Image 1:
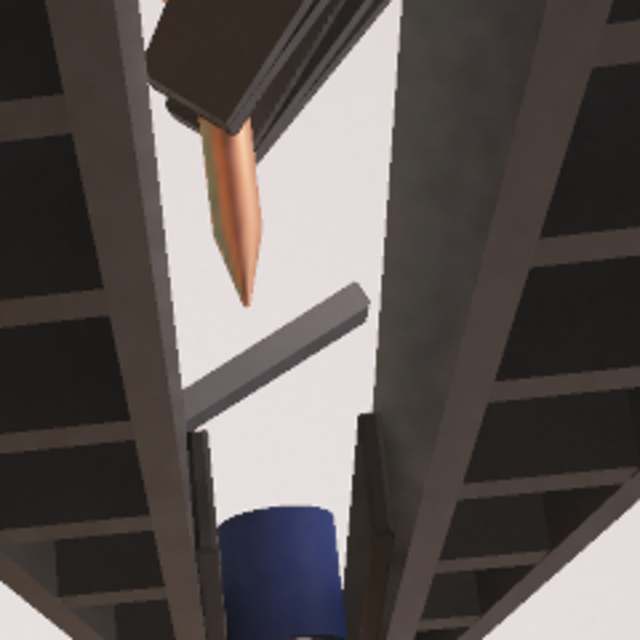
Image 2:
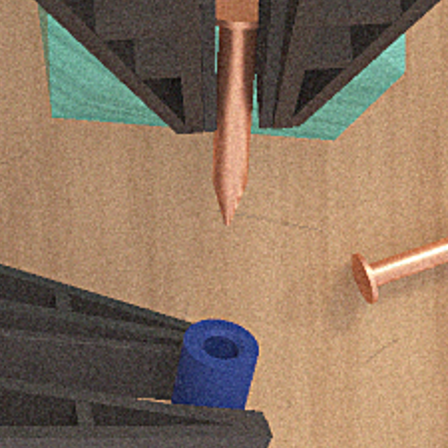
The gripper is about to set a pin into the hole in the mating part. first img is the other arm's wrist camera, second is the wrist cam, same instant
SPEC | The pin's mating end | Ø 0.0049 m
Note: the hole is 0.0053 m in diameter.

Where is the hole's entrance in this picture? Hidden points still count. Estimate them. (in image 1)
[275, 523]

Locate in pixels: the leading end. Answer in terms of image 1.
[246, 306]

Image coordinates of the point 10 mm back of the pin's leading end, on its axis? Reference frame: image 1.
[234, 205]

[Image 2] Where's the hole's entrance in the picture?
[221, 343]

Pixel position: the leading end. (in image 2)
[227, 224]

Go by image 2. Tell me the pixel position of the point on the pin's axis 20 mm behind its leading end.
[234, 98]

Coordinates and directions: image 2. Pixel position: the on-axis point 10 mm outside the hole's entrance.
[233, 290]

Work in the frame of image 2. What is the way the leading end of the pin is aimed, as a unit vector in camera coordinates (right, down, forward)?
[0.01, 0.84, 0.54]

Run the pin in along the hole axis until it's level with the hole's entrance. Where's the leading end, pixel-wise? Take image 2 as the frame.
[201, 340]

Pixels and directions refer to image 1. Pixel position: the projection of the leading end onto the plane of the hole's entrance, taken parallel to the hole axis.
[267, 516]

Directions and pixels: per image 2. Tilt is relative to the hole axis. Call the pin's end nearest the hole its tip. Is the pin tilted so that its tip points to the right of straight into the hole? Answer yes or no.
yes

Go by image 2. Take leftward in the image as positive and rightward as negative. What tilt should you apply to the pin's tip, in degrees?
7°
